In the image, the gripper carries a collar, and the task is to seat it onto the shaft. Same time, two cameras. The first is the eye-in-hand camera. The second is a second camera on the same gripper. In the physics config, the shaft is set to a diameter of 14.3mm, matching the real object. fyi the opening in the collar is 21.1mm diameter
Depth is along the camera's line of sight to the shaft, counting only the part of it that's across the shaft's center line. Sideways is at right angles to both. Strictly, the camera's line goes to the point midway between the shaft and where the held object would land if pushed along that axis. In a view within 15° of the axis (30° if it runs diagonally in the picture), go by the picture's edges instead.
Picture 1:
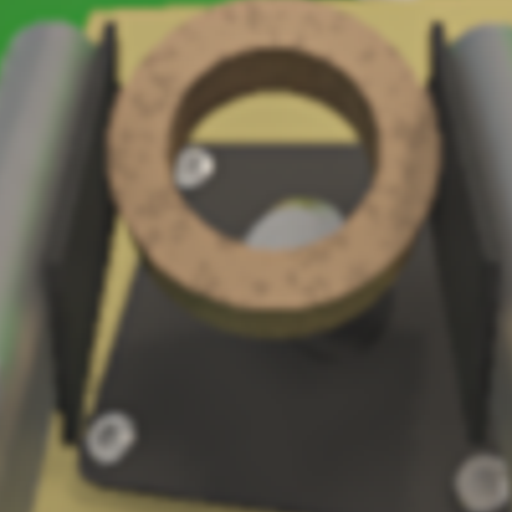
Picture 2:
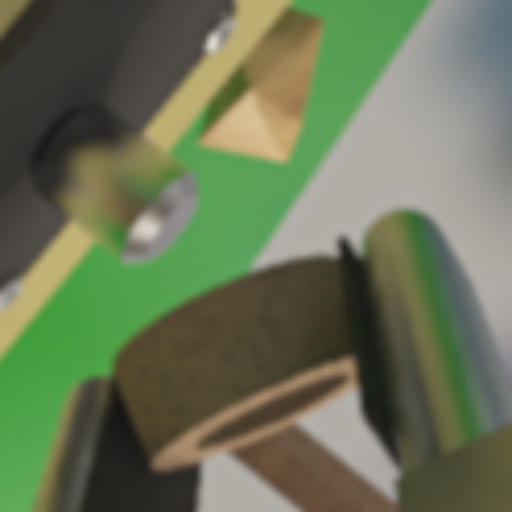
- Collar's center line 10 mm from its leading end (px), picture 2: x=263, y=388
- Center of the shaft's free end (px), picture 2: x=172, y=228
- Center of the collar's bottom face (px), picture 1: x=274, y=186
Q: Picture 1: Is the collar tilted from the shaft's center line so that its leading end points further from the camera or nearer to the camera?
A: Further
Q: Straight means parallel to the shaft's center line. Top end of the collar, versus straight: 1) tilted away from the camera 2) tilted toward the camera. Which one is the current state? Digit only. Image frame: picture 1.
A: 2
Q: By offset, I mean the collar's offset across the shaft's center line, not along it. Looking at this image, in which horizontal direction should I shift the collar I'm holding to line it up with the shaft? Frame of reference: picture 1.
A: To the left.
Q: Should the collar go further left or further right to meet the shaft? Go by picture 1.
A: left
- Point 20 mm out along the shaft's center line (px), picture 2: x=296, y=325
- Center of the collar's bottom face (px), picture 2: x=230, y=316
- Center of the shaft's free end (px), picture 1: x=284, y=248
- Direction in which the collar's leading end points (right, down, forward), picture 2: [-0.42, -0.87, 0.25]
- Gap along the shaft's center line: 12.6 mm
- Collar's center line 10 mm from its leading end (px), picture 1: x=274, y=155
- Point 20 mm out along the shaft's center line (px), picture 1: x=205, y=165
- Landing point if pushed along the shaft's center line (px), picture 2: x=153, y=255
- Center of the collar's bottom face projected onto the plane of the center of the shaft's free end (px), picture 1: x=320, y=237
